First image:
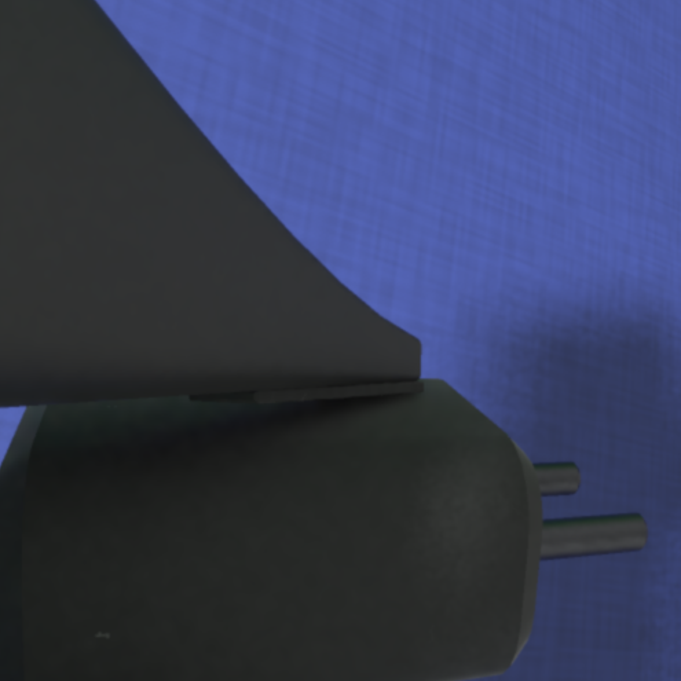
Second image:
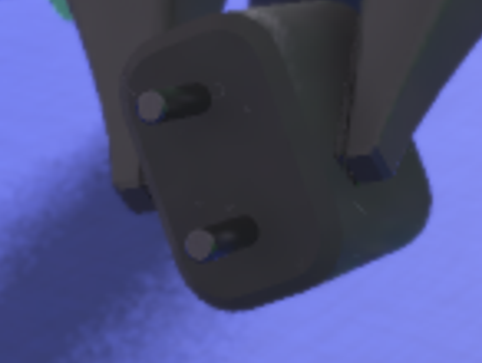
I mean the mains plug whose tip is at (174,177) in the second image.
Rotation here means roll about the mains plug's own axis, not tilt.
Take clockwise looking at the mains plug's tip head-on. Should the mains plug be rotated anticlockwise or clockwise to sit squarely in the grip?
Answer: clockwise
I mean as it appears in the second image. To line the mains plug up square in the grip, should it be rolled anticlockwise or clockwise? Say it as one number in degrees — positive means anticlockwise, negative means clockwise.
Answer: -11
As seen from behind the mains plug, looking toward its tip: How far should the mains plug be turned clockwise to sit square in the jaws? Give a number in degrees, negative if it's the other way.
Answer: -11
